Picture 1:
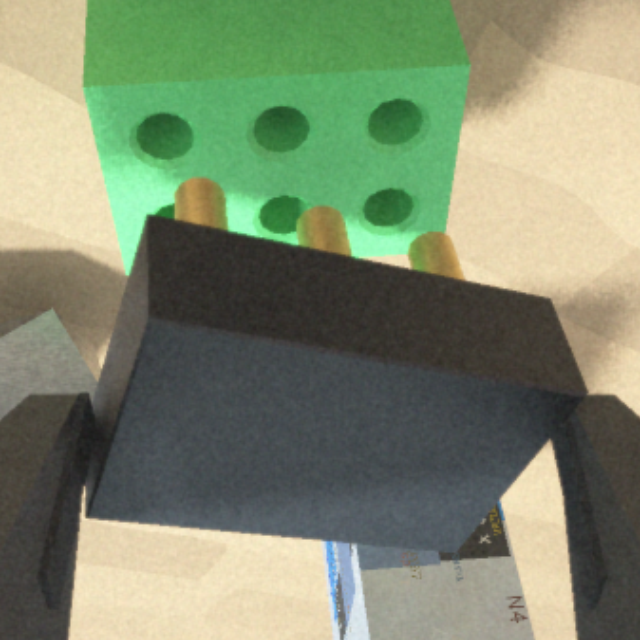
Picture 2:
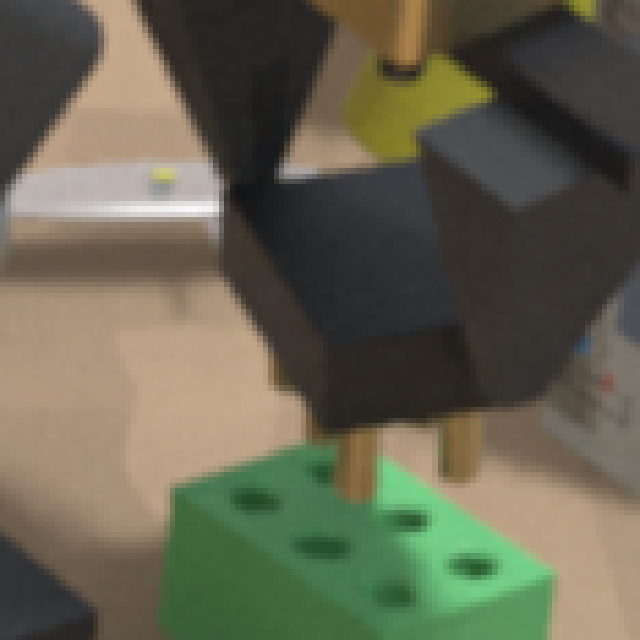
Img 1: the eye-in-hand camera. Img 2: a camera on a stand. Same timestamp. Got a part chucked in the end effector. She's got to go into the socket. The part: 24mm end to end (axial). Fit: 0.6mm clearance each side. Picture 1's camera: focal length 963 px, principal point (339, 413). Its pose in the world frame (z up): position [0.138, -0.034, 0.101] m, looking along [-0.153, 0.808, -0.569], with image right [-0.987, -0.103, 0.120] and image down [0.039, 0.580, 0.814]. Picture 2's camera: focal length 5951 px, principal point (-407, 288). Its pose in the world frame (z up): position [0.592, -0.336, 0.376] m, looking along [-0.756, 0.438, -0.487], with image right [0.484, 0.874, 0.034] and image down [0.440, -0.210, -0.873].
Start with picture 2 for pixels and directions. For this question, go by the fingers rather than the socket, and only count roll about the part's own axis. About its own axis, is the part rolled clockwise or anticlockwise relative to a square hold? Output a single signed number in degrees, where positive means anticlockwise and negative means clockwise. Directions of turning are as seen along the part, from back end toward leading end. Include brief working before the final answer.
Across its leading end, its midline runs from (309, 437) to (435, 417)
Square in the fingers, that would run from (320, 448) to (423, 405)
So it's rolled about 21° clockwise
So: -21

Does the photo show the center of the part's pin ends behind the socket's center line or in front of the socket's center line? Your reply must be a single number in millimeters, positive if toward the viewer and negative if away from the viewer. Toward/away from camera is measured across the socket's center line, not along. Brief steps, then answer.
Picture 2: leading end at (372, 427), socket at (362, 529)
Picture 1: leading end at (299, 270), socket at (283, 179)
Let g be the gap along the axis, d the offset away from picture 2's camera, and s the offset to the right in picture 2
s ≈ -0.1 mm
In picture 2 it looks 11.9 mm out along the axis: 0.86 g + 0.51 d = 11.9
In picture 1 it looks 0.4 mm across the axis (right is positive): 0.67 d - 0.74 s = 0.4
Solving: g = 13.5 mm, d = 0.5 mm
So: -0.5

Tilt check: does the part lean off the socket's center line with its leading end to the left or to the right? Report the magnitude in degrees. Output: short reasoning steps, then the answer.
Leading end at (372, 427)
20 mm back along its center line: (377, 278)
If it were straight, that would be at (389, 275)
The difference has a component of 12.5 px to the left
At about 8.94 px/mm, that's 12.5 / 8.94 = 1.4 mm
Its back end leans asin(1.4 / 20) = 4° that way, so its leading end points to the right
So: right, 4°

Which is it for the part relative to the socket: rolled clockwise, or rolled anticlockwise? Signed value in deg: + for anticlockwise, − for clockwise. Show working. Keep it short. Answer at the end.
Across its leading end, its midline runs from (309, 437) to (435, 417)
Matched to the socket, that would run from (320, 449) to (423, 405)
So it's rolled about 21° clockwise
So: -21

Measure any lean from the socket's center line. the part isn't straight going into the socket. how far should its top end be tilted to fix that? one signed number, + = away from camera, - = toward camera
+3°

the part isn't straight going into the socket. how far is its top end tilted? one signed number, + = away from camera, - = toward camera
-3°
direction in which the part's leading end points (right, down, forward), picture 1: [-0.14, -0.76, 0.63]
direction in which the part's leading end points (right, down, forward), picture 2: [0.04, 0.86, 0.51]
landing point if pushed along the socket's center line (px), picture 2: (361, 527)
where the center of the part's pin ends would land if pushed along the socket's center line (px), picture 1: (287, 180)
